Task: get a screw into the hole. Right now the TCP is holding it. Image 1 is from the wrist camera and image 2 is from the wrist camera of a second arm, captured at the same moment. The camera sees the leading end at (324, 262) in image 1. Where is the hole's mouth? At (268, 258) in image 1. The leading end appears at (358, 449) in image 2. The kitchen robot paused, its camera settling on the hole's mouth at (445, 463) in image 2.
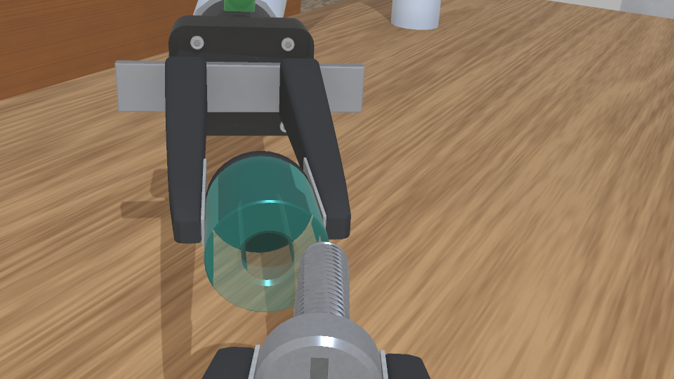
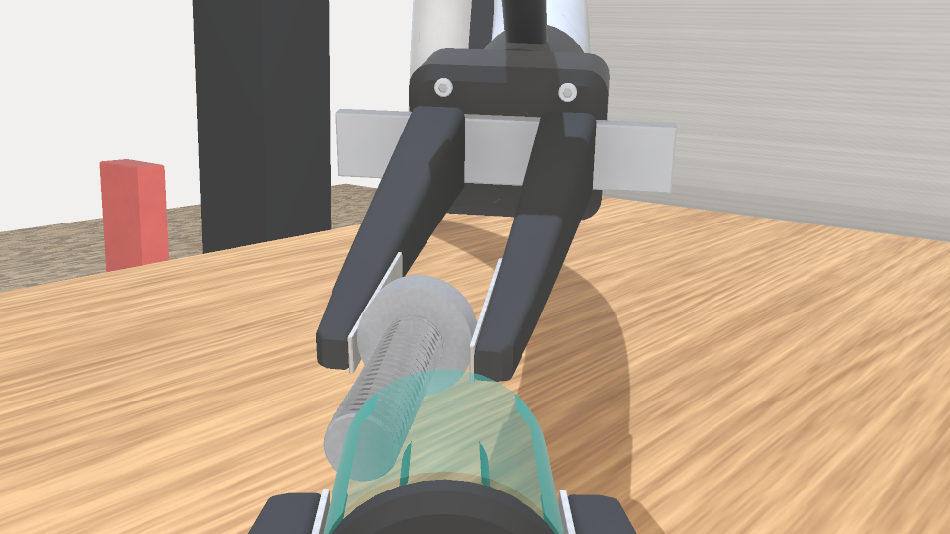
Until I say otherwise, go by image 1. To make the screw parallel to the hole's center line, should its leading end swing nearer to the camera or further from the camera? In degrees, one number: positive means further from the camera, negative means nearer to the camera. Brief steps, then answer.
If it were straight, the screw would be seen about 30° from end-on
It's seen about 27° from end-on
Its rear end leans 30 - 27 = 3° nearer to the camera, so its leading end points further from the camera
=> -3

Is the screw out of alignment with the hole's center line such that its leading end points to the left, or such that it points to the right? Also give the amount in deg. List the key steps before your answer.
Leading end at (324, 262)
30 mm back along its center line: (320, 346)
If it were straight, that would be at (350, 350)
The difference has a component of 28.6 px to the left
At about 6.16 px/mm, that's 28.6 / 6.16 = 4.6 mm
Its rear end leans asin(4.6 / 30) = 9° that way, so its leading end points to the right
=> right, 9°

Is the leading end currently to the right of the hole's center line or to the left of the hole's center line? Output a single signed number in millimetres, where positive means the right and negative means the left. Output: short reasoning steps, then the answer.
Leading end at (324, 262), hole at (268, 258)
Gap along the axis ≈ 2.9 mm
Pushed straight in, it lands at (322, 255)
Its miss has a component of 53.1 px to the right
Scale that way ≈ 4.9 px/mm
Offset = 53.1 / 4.9 = 10.8 mm
=> 10.8

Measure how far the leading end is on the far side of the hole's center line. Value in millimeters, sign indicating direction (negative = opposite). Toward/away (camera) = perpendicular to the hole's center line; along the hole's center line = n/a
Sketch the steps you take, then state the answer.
Image 1: leading end at (324, 262), hole at (268, 258)
Image 2: leading end at (358, 449), hole at (445, 463)
Let g be the gap along the axis, d the offset away from image 1's camera, and s the offset to the right in image 1
s ≈ 10.8 mm
In image 1 it looks 2.5 mm out along the axis: 0.48 g + 0.88 d - 0.07 s = 2.5
In image 2 it looks 1.7 mm out along the axis: 0.47 g - 0.86 d + 0.19 s = 1.7
Solving: g = 3.0 mm, d = 2.1 mm
=> 2.1
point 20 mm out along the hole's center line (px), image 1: (276, 312)
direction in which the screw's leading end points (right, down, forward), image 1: [0.00, -0.36, 0.93]
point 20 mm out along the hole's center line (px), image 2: (445, 396)
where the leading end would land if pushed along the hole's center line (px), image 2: (356, 460)

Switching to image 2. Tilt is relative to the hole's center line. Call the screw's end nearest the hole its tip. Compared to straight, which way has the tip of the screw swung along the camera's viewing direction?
Away from the camera
